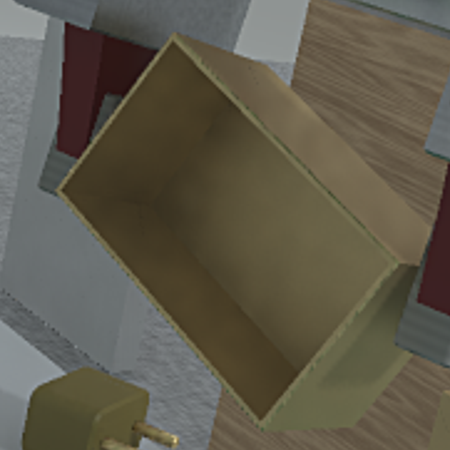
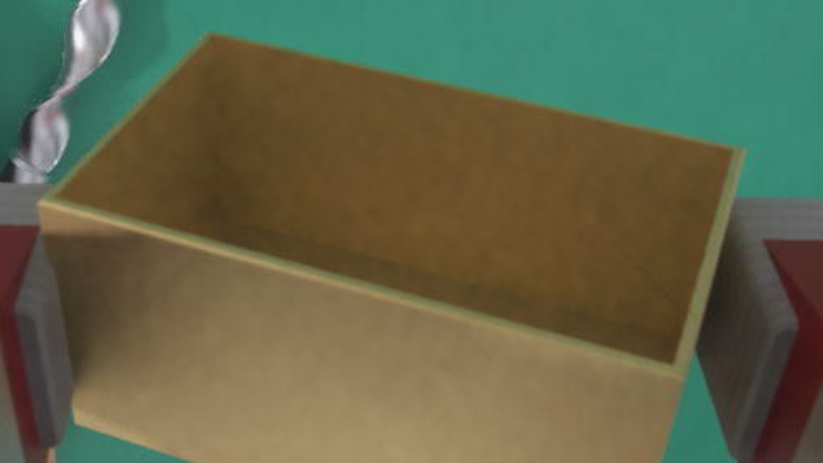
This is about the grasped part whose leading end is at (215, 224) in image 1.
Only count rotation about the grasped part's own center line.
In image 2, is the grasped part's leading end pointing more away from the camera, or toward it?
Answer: Toward
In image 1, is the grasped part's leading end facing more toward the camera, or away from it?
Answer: Toward
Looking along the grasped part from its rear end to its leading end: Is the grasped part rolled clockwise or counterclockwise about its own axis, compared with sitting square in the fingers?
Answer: Counterclockwise
